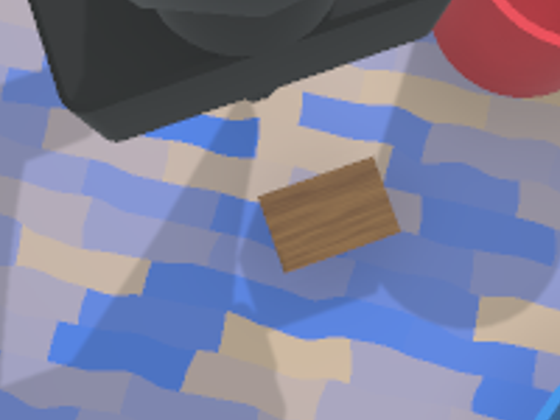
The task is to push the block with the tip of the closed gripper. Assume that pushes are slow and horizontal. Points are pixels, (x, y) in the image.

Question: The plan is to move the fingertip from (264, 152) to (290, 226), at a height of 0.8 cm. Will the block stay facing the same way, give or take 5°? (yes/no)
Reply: no
